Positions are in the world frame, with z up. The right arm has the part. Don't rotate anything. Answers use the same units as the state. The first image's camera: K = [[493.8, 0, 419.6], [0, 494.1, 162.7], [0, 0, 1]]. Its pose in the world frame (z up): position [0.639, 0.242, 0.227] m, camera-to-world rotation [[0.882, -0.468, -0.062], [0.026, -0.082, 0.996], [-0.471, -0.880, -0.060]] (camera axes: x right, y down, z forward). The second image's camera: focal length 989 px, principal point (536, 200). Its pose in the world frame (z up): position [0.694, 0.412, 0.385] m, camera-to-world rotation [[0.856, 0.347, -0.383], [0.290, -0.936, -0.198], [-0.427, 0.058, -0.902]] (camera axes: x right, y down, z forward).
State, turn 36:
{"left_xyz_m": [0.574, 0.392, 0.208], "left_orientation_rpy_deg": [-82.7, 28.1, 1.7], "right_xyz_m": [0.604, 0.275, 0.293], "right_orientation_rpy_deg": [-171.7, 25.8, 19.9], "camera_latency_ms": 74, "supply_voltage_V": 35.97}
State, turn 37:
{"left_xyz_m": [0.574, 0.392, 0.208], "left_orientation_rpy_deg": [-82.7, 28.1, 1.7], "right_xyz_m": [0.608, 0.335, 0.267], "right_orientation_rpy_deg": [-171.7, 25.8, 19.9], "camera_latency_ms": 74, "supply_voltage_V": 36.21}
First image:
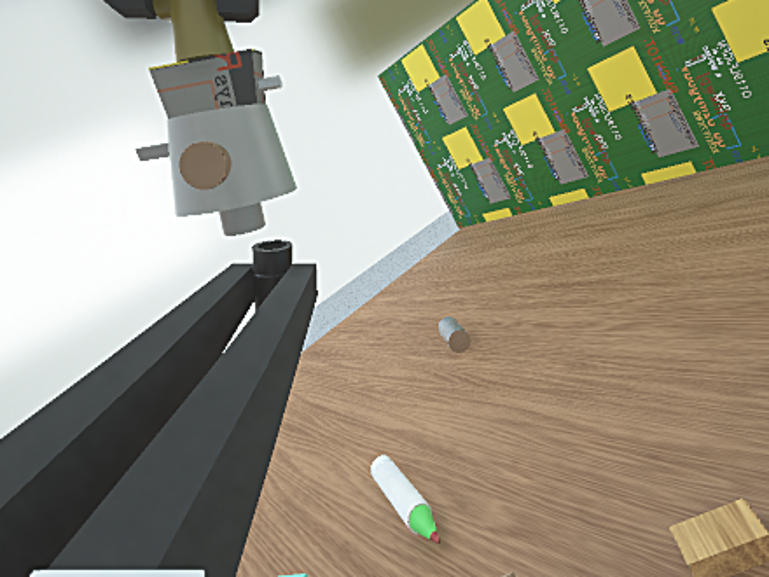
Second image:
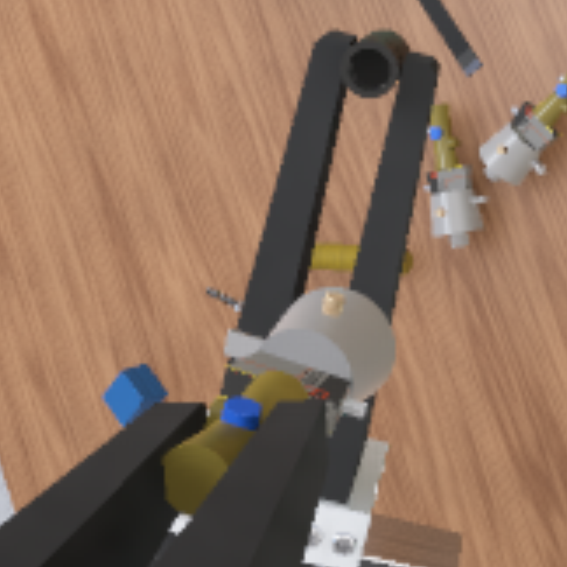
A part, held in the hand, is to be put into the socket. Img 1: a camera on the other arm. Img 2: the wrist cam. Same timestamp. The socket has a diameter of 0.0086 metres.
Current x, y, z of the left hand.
[0.574, 0.392, 0.208]

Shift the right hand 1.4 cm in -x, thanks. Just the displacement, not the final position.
[-0.014, 0.000, 0.000]
